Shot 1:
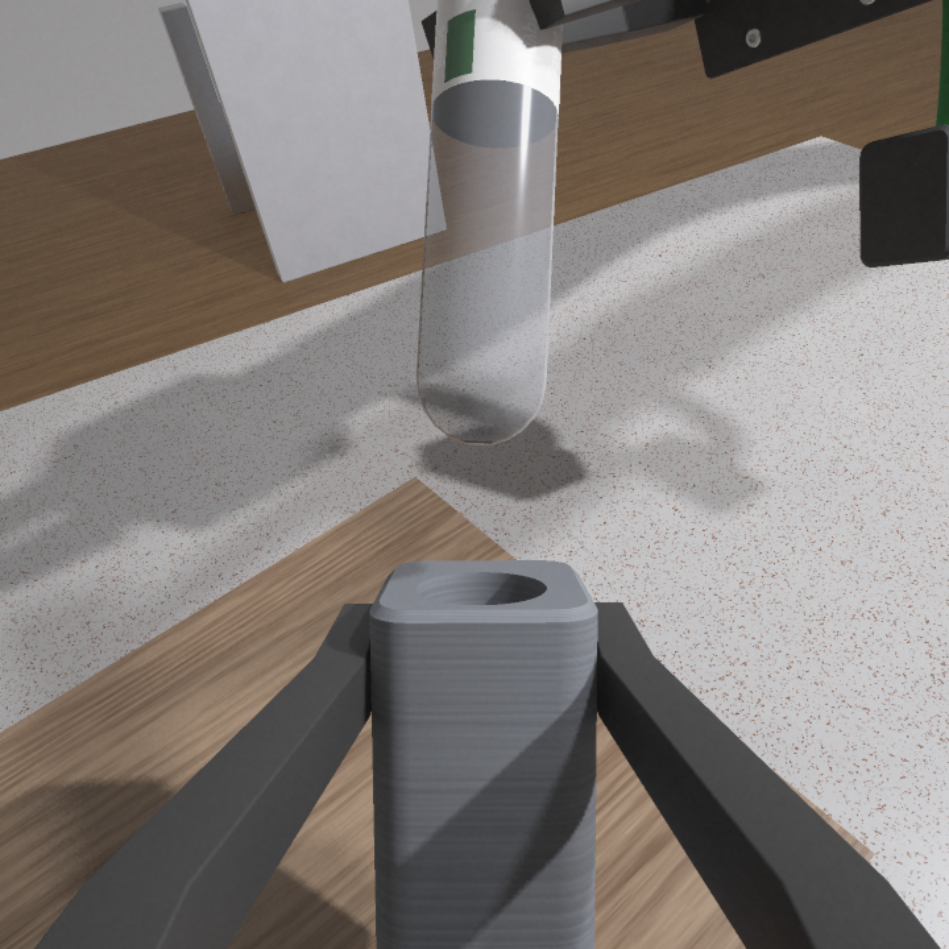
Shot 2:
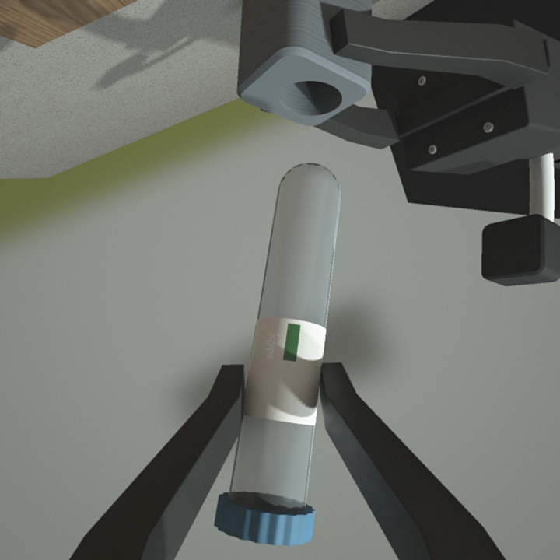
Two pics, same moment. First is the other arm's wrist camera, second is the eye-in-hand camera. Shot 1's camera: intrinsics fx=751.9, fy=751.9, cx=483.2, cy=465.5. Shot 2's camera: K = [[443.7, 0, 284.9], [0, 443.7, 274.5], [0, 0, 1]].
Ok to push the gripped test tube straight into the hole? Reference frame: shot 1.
Not yet. Tilt the gripped test tube's back end 3 degrees left and 9 degrees to the near side, pivoting on its tip. Shift the gripped test tube 0.5 mm right and 2.7 mm to the far side. Then guide it straight in.
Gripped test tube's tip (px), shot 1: (478, 444)
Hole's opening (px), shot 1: (481, 587)
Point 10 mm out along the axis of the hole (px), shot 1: (481, 537)
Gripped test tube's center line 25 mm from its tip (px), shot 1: (484, 316)
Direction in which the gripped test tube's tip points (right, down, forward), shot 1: [-0.05, 1.00, -0.07]
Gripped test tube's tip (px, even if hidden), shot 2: (312, 167)
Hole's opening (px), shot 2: (310, 99)
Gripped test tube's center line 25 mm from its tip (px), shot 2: (304, 224)
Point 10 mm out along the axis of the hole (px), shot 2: (309, 122)
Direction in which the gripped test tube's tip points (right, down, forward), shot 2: [0.14, -0.95, 0.29]
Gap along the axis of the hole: 28.8 mm
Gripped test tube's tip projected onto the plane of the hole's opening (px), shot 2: (314, 102)
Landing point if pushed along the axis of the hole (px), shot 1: (478, 590)
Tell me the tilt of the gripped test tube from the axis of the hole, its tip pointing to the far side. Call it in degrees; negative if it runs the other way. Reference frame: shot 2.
8
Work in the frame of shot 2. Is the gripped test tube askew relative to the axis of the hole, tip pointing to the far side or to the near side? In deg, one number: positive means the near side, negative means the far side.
-8
